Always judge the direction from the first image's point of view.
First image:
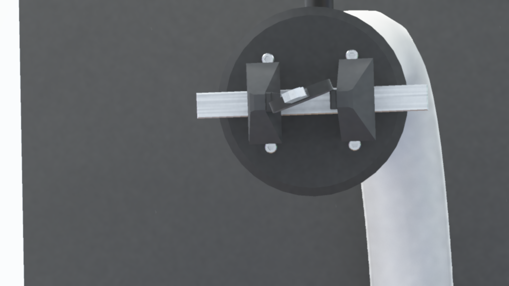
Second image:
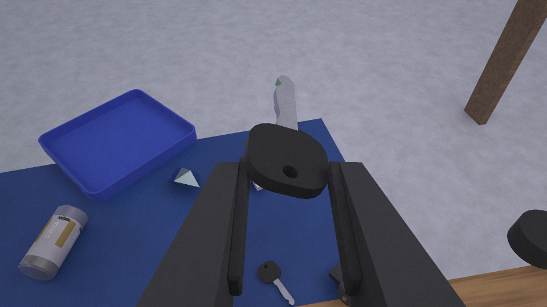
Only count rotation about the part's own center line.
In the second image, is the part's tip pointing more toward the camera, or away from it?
Away

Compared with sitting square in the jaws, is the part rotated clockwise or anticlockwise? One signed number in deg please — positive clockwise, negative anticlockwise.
-20

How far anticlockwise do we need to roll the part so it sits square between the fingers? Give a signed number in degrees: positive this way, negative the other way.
-20
